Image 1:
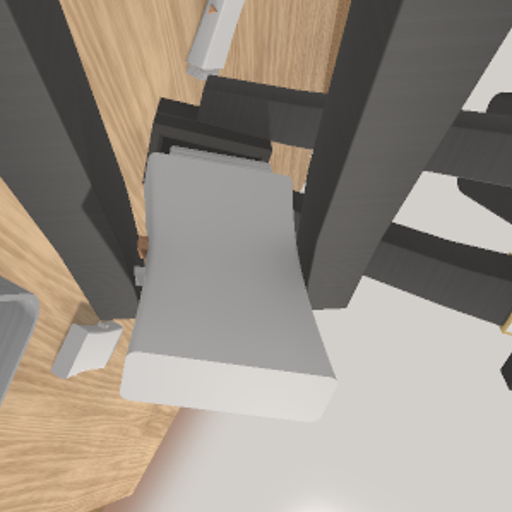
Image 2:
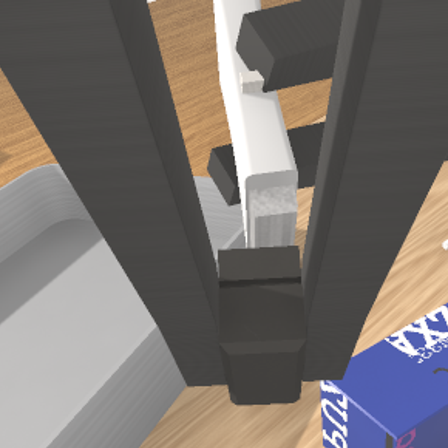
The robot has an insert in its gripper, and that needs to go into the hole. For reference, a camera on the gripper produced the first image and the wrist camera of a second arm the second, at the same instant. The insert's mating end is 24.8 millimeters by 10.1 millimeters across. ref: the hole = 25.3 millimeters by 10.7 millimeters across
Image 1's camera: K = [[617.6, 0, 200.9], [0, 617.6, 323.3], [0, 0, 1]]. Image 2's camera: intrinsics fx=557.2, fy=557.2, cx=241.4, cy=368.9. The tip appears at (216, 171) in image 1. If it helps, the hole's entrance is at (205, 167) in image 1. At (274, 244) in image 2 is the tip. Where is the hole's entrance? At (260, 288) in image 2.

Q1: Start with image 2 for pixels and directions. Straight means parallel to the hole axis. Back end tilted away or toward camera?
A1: toward
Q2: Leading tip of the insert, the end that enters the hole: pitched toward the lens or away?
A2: Away
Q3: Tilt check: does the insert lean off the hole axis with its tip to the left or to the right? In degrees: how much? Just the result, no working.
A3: right, 6°
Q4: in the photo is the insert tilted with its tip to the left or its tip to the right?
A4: right
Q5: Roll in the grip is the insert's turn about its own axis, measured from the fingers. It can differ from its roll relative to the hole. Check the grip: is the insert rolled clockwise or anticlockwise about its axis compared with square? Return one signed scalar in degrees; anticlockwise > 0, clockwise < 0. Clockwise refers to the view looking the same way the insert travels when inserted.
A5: -15
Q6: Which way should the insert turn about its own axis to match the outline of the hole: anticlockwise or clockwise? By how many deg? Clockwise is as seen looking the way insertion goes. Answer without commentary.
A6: clockwise, 1°
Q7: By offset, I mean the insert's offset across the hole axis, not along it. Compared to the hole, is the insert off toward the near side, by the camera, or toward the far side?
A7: Toward the near side, 2 mm.
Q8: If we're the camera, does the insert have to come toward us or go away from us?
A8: away from us
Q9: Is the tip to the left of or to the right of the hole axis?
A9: right
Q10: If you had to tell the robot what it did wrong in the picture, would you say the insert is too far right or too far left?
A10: I'd say it's too far right.
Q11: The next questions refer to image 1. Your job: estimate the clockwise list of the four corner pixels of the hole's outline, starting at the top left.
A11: (162, 137), (257, 159), (246, 195), (155, 175)
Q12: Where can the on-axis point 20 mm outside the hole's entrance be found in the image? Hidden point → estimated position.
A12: (203, 200)
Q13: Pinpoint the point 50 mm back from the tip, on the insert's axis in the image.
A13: (223, 304)
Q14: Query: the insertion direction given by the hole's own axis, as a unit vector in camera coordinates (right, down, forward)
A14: [0.03, -0.59, 0.80]
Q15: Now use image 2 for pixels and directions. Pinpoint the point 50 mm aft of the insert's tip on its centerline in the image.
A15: (246, 89)
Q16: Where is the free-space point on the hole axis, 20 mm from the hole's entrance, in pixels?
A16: (257, 221)
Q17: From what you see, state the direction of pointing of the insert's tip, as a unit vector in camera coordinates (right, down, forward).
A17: [0.13, 0.92, -0.36]
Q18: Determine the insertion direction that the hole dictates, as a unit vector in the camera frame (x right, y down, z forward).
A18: [0.03, 0.91, -0.42]
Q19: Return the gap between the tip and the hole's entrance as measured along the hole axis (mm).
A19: 11 mm
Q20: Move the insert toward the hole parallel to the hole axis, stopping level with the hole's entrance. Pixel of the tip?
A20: (277, 282)
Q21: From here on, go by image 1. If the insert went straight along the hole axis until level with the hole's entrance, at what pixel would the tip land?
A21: (217, 155)
